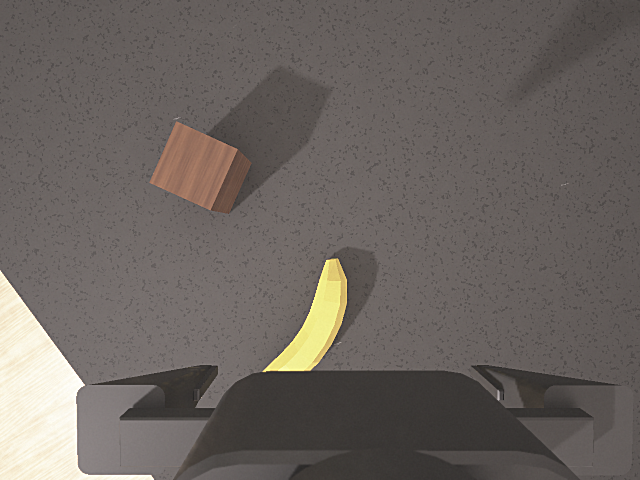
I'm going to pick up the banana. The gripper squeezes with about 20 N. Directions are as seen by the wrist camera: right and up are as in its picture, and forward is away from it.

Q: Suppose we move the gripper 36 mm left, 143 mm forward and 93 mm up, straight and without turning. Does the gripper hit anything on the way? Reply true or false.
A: true

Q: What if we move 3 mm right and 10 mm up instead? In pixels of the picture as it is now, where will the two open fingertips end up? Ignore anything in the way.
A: (226, 346) and (478, 346)

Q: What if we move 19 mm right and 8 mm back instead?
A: (259, 377) and (526, 377)

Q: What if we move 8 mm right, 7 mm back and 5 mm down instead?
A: (232, 389) and (498, 390)

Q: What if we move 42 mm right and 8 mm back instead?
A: (316, 377) and (582, 377)
